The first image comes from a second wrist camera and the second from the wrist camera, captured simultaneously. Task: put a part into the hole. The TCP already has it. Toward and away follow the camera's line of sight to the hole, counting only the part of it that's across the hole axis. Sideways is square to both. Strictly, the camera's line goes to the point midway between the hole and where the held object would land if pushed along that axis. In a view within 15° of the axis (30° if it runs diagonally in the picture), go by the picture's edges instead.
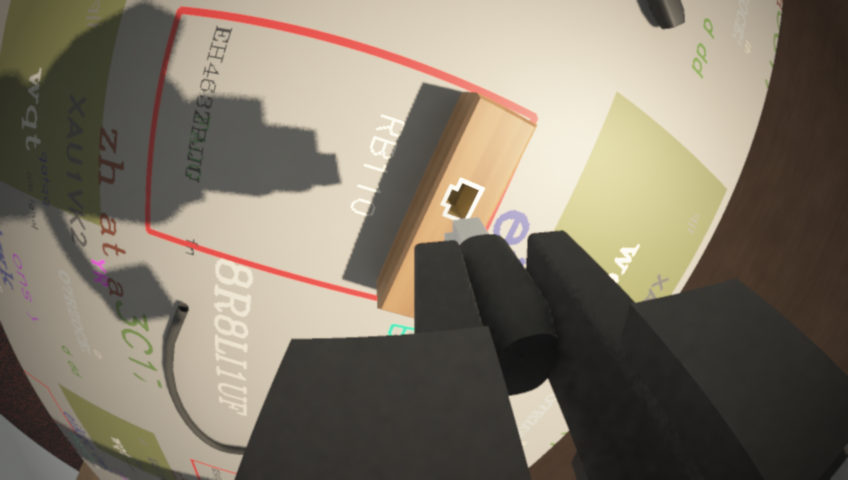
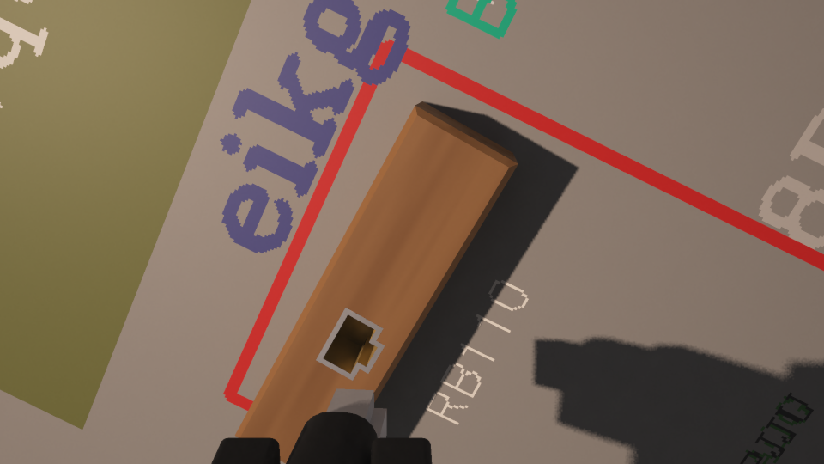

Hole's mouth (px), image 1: (463, 201)
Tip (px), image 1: (465, 238)
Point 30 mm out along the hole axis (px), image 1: (490, 240)
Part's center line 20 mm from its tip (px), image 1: (487, 284)
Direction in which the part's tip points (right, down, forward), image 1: [-0.12, -0.47, 0.88]
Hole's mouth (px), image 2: (349, 344)
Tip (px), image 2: (355, 419)
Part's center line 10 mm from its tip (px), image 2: (345, 449)
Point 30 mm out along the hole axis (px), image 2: (318, 411)
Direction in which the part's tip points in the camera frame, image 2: [0.08, -0.19, 0.98]
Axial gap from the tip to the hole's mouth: 30 mm
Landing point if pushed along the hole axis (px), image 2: (379, 351)
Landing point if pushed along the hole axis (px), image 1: (443, 200)
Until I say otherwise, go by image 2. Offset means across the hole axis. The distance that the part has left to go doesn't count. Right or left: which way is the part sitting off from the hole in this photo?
right
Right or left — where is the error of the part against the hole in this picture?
Right
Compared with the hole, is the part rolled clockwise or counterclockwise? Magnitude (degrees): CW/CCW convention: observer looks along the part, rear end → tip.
29 degrees counterclockwise
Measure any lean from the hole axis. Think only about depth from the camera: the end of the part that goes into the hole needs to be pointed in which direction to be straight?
Toward the camera
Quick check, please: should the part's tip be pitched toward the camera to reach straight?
Yes
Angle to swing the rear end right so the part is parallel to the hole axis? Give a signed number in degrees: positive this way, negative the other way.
0
